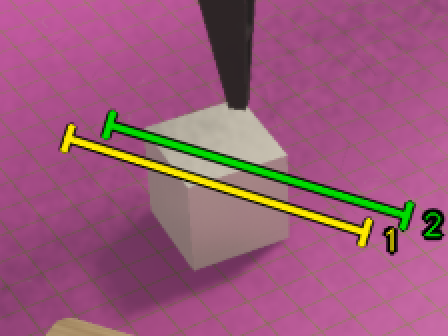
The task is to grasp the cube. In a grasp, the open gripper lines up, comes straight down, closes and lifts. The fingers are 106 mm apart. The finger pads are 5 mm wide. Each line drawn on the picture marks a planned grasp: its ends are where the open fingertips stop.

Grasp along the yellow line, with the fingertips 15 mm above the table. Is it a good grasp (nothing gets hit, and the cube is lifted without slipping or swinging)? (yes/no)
yes
